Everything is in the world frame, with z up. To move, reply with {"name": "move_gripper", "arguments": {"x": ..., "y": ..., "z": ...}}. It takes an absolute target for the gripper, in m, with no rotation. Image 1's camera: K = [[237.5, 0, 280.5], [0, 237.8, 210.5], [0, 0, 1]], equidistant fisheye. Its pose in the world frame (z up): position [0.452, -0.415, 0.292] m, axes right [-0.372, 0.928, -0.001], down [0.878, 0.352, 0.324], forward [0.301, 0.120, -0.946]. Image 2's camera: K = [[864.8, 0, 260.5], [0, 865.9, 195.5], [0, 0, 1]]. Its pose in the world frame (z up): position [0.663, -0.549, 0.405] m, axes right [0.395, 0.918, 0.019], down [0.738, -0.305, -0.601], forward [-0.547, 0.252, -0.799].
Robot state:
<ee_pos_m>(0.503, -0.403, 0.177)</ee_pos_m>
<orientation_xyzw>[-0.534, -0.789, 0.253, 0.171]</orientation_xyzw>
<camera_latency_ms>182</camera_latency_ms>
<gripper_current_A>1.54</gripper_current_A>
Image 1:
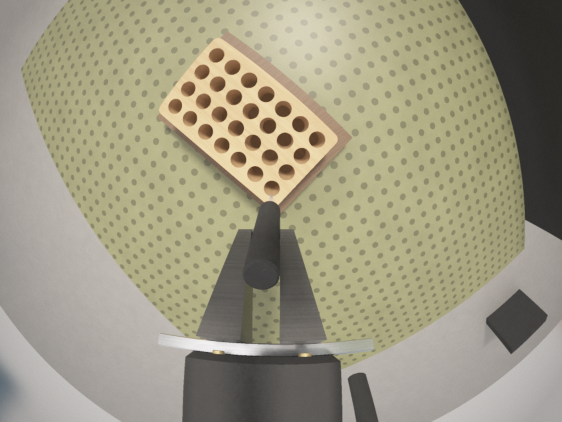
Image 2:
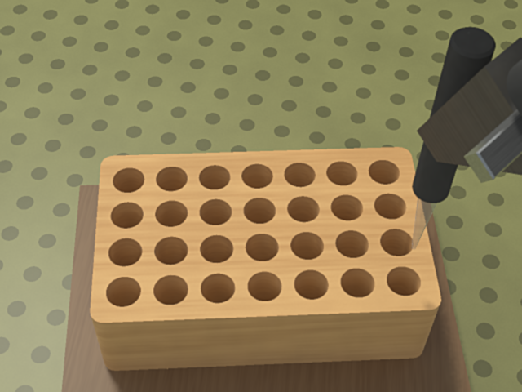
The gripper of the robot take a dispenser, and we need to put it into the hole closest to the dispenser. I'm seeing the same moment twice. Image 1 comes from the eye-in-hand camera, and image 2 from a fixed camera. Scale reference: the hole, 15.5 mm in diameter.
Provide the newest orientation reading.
[-0.534, -0.789, 0.253, 0.171]
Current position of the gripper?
(0.503, -0.403, 0.177)
